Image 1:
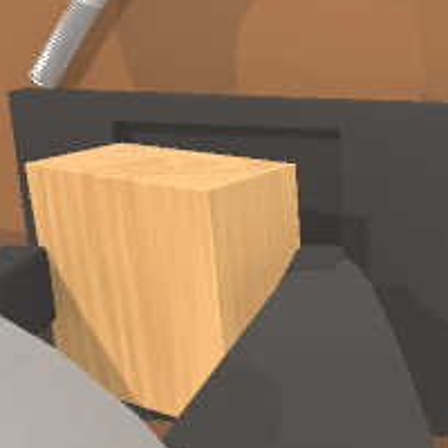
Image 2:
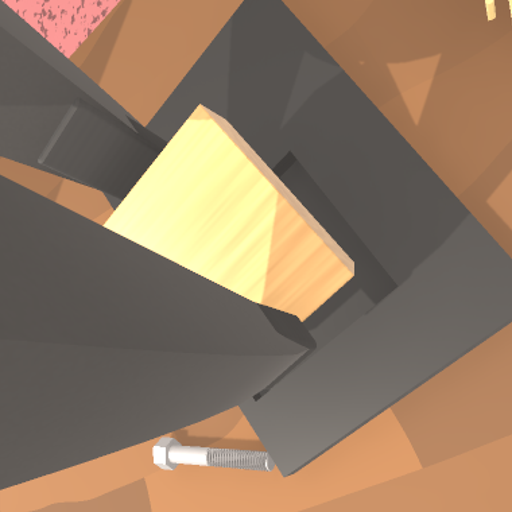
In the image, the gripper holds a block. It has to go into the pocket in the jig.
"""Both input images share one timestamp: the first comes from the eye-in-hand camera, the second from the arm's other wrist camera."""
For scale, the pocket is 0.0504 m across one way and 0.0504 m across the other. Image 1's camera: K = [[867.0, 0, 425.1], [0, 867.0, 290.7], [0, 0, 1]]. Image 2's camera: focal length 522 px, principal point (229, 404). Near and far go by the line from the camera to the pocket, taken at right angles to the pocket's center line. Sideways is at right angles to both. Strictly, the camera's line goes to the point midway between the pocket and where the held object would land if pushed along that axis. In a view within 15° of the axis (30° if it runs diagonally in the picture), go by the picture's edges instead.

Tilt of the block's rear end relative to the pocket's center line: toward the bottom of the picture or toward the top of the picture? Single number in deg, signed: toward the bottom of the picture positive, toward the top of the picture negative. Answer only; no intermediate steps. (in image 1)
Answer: 1
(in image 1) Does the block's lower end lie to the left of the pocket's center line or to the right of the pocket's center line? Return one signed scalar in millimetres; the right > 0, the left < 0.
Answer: 2.7
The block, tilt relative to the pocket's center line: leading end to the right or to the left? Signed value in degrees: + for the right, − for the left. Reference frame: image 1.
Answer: 25
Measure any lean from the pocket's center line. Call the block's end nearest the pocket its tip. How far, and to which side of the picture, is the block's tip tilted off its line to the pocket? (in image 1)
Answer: 25° to the right
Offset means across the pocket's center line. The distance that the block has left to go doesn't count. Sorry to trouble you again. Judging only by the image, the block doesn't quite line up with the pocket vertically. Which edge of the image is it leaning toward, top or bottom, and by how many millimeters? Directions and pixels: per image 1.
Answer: Top, 1.0 mm
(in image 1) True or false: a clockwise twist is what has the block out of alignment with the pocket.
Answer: False
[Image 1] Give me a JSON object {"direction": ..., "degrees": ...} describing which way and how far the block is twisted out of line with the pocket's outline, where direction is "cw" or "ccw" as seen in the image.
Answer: {"direction": "ccw", "degrees": 2}
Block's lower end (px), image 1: (214, 261)
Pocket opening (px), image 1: (231, 237)
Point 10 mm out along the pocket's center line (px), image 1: (218, 249)
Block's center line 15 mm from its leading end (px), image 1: (159, 283)
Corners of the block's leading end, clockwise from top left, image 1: (122, 142), (295, 163), (308, 383), (147, 340)
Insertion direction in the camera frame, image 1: [0.07, -0.33, 0.94]
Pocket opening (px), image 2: (272, 279)
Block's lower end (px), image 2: (227, 259)
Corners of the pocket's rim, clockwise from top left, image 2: (290, 150), (398, 286), (255, 401), (172, 274)
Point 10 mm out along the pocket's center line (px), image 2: (256, 273)
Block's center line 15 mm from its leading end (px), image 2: (212, 267)
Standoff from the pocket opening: 21.4 mm
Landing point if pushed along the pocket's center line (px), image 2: (264, 275)
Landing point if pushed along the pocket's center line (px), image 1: (242, 232)
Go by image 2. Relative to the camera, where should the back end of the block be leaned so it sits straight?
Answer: Away from the camera
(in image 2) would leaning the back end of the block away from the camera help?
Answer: yes
